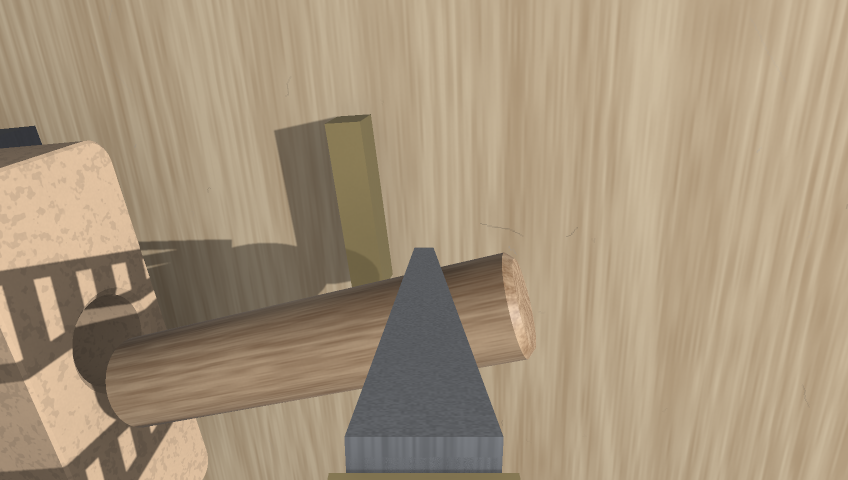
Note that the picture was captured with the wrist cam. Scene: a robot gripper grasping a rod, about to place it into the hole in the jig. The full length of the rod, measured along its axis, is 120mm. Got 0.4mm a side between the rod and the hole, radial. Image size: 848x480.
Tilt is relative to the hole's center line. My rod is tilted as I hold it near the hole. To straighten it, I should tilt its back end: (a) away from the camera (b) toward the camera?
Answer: a
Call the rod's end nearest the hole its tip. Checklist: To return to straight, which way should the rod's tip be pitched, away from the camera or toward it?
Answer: The tip should be pitched 4° toward the camera.
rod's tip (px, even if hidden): [136, 382]
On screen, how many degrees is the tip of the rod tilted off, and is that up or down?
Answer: 11°, down
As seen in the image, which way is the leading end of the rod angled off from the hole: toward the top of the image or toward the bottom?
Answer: bottom
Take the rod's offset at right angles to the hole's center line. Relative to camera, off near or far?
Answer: Far
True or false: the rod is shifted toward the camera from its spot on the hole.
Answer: False
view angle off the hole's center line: 49°
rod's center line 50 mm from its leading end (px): [279, 353]
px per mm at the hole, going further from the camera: 2.4
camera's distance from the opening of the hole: 20.5 cm
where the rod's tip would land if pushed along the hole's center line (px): [119, 381]
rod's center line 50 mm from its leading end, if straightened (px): [287, 386]
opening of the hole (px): [114, 339]
